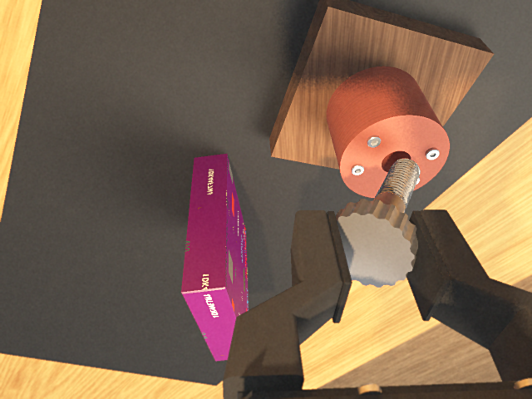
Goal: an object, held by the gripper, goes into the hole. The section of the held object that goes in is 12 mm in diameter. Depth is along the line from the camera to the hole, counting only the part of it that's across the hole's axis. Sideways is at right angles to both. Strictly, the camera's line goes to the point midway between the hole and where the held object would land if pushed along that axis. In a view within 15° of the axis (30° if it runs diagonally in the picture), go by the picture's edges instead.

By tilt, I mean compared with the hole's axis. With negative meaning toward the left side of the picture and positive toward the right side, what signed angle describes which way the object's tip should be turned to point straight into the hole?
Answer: -20°

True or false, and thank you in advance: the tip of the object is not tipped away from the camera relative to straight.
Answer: False

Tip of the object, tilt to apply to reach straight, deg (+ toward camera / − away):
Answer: 26°

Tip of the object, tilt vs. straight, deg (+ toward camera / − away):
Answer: -26°

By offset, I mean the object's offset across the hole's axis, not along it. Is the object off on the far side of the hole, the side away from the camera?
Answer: No

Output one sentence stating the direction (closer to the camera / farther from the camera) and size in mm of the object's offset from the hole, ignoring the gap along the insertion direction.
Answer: The object is 4 mm closer to the camera.

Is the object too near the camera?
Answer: Yes

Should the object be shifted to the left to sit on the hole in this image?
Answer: Yes

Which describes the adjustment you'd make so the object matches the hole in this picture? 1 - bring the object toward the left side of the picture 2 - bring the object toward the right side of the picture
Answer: 1
